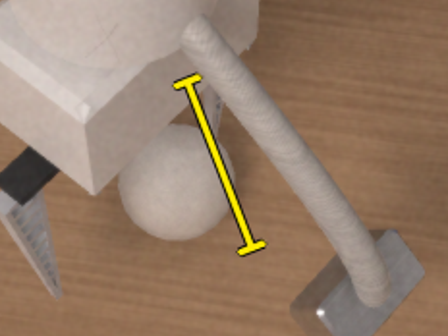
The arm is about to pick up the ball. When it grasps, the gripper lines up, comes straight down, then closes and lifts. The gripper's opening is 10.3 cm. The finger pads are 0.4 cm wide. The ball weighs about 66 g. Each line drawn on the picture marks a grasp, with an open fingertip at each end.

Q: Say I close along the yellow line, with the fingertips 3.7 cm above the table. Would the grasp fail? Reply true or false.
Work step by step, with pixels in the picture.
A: Open fingertips: [187, 81] and [251, 247]
Way in: clear.
The fingers overlap it by 1.4 cm from their tips.
They meet a corner or a slope.
That's too steep for friction to hold.
Answer: true
